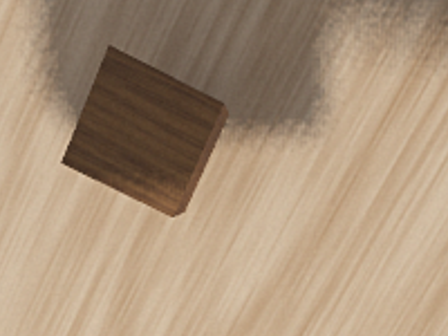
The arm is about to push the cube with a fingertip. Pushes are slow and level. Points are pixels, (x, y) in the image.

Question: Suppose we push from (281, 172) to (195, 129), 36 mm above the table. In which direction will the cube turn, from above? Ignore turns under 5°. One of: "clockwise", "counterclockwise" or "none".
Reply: counterclockwise
